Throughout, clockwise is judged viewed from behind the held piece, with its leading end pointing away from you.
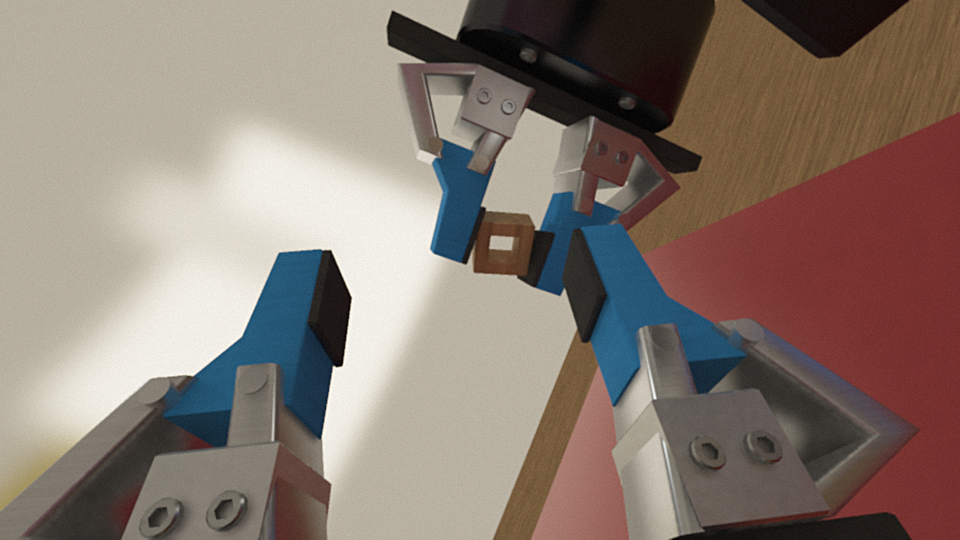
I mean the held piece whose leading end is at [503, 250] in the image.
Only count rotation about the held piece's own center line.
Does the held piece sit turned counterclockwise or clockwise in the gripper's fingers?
Clockwise
